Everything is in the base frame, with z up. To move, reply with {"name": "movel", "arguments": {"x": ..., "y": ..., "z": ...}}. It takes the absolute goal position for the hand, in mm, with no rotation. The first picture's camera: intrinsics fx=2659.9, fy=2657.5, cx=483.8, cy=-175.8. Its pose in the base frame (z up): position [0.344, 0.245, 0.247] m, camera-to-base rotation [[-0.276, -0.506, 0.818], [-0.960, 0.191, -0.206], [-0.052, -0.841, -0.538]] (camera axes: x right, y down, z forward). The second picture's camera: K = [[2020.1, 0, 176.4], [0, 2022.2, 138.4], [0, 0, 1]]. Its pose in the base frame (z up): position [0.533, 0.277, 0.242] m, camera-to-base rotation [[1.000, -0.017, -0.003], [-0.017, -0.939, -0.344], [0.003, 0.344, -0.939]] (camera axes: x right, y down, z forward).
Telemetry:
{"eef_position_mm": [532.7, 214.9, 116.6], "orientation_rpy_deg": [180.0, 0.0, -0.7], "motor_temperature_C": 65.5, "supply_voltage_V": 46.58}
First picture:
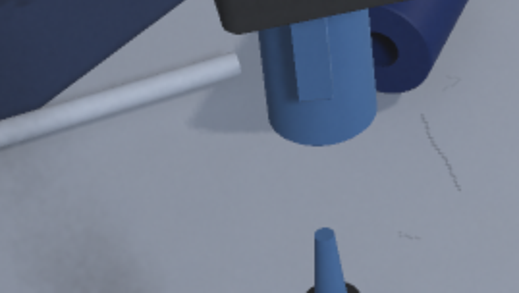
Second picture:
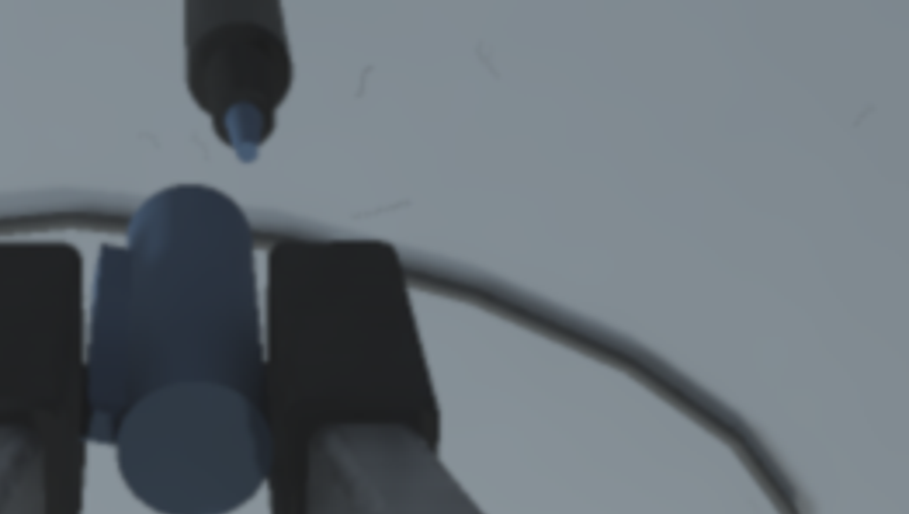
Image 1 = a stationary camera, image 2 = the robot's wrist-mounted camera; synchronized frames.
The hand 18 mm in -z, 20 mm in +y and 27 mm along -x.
{"name": "movel", "arguments": {"x": 505.7, "y": 234.9, "z": 98.6}}
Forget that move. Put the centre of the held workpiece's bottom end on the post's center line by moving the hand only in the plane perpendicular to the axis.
{"name": "movel", "arguments": {"x": 538.0, "y": 215.2, "z": 116.6}}
